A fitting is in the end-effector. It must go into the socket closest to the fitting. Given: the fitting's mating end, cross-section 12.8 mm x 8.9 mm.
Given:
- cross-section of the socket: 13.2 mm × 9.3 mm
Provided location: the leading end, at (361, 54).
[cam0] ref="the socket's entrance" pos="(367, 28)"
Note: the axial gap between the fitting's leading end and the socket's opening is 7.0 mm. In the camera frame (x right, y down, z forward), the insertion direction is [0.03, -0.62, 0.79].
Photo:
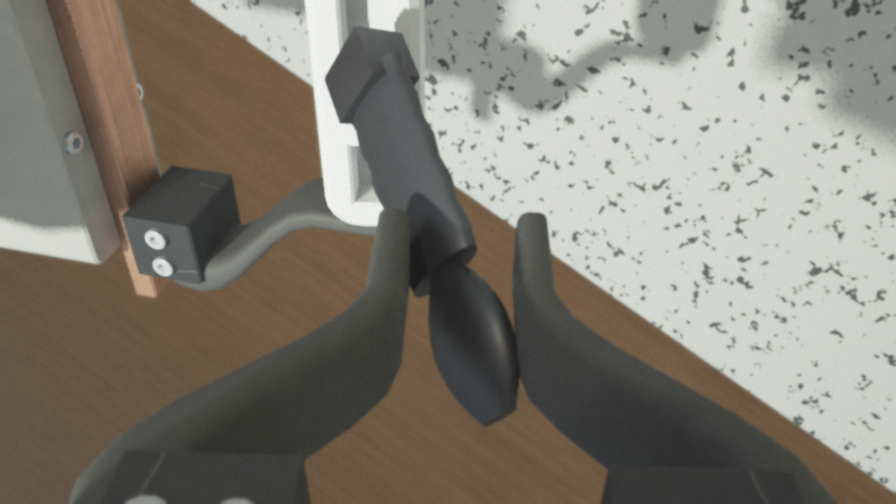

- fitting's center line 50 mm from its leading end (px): (463, 319)
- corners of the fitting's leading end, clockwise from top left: (354, 24), (399, 31), (367, 80), (324, 75)
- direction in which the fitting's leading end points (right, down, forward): [-0.33, -0.86, 0.39]
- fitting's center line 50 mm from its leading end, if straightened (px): (309, 231)
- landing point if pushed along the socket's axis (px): (366, 37)
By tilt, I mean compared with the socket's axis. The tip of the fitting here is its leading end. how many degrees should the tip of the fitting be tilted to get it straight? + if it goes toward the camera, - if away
-19.7°
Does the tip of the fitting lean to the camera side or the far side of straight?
It leans to the camera side, by 19.7°.
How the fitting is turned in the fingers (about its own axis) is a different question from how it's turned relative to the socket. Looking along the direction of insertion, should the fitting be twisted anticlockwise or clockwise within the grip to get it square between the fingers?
anticlockwise
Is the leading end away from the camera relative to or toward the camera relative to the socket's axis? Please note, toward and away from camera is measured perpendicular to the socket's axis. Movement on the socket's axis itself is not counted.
away
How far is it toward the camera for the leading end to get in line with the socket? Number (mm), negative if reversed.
1.6
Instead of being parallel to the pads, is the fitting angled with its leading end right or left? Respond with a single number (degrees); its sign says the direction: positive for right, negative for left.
-21.4
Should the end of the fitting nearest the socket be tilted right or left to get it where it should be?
right
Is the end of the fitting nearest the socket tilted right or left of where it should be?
left
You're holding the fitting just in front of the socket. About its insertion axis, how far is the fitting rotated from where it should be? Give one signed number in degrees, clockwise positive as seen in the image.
+27.3°
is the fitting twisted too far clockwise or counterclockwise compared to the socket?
clockwise
